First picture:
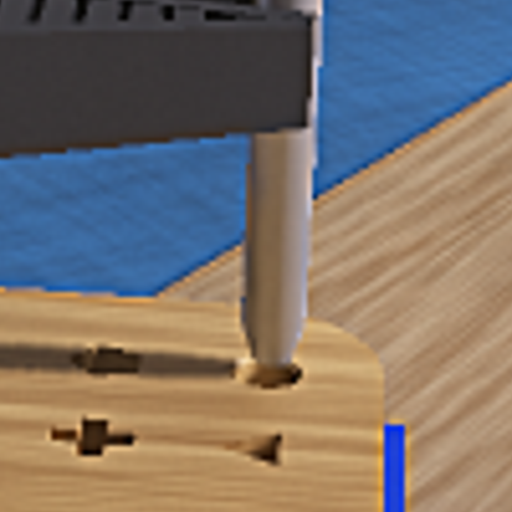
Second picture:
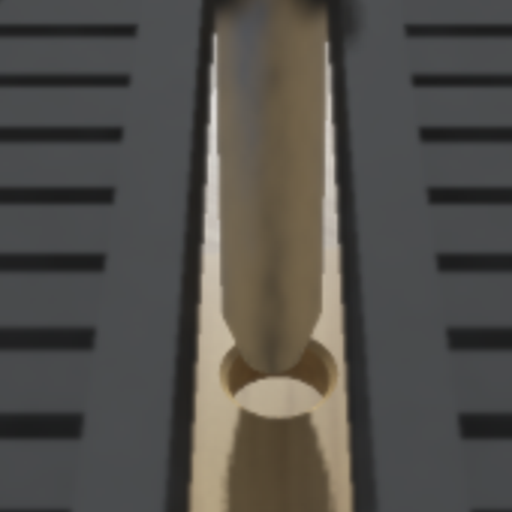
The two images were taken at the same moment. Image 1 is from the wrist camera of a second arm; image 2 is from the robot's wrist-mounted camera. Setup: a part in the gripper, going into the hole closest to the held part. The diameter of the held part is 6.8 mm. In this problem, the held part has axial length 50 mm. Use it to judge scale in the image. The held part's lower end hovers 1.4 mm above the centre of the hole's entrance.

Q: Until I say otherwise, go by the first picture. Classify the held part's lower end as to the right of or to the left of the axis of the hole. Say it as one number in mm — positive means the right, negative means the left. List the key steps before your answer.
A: Tip at [271, 357], hole at [264, 371]
Gap along the axis ≈ 1.4 mm
Pushed straight in, it lands at [271, 370]
Its miss has a component of 6.1 px to the right
Scale that way ≈ 9.42 px/mm
Offset = 6.1 / 9.42 = 0.6 mm
So: 0.6
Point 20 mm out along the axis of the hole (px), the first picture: [273, 194]
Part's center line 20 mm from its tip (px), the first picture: [279, 179]
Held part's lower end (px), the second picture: [271, 350]
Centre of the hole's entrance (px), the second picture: [278, 372]
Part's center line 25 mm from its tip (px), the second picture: [271, 49]
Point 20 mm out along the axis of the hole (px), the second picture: [279, 139]
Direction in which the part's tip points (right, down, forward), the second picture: [0.00, 0.86, 0.51]
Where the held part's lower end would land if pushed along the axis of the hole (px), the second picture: [271, 366]

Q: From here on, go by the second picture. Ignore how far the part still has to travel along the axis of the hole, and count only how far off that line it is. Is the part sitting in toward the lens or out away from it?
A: out
